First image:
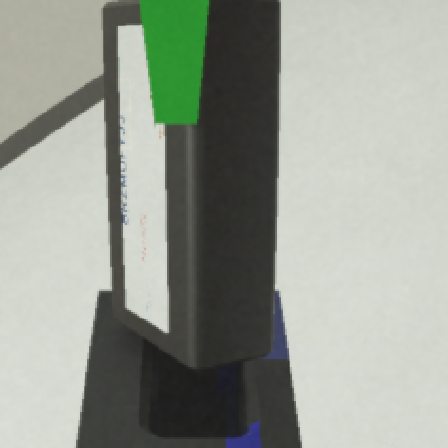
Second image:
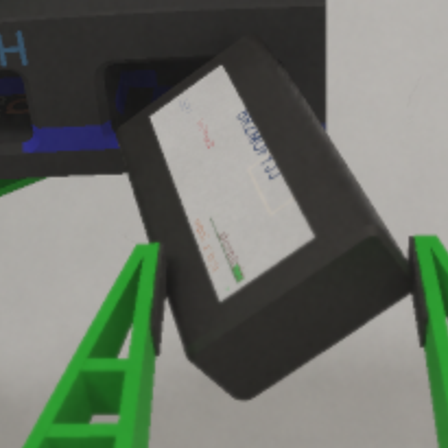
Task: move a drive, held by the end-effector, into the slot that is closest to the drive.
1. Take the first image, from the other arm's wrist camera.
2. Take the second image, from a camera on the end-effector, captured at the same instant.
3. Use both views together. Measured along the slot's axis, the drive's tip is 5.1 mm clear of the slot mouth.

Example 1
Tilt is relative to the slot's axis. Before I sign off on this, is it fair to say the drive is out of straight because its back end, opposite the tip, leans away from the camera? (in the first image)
Yes
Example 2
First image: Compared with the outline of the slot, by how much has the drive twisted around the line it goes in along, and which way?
Anticlockwise, 30°.
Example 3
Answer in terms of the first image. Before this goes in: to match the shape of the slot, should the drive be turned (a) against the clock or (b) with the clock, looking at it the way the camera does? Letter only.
b
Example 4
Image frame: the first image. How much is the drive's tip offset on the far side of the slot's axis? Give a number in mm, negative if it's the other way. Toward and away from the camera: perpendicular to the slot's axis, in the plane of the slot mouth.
3
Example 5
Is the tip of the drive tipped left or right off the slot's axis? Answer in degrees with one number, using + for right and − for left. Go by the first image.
1
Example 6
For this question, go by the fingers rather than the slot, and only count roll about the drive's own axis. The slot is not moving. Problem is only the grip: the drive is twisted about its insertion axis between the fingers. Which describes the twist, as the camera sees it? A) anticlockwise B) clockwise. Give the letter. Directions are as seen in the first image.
A
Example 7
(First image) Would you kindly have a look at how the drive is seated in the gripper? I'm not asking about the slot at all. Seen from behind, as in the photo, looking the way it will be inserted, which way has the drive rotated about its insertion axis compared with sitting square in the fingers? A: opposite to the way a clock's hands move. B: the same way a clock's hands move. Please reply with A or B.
A
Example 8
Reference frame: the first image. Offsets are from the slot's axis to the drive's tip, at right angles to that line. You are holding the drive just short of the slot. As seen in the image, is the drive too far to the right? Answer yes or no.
No
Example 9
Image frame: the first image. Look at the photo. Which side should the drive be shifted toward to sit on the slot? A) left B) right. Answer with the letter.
B
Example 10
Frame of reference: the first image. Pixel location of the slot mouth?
(198, 367)
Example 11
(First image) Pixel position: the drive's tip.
(188, 336)
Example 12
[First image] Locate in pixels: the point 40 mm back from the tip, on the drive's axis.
(186, 129)
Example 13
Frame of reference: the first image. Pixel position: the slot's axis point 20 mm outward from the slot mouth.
(199, 281)
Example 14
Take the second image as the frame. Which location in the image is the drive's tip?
(204, 107)
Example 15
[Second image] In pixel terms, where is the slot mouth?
(191, 103)
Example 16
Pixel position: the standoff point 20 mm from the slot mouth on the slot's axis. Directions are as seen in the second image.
(184, 159)
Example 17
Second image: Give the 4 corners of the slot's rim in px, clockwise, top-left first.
(100, 68), (275, 61), (278, 136), (112, 143)
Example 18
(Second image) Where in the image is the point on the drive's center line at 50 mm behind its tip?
(278, 263)
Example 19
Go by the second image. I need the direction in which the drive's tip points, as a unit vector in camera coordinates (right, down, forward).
[-0.30, -0.61, 0.73]
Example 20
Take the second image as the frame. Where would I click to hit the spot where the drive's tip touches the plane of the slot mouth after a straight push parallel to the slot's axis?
(206, 94)
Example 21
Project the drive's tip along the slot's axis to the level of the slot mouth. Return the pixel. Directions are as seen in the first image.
(188, 357)
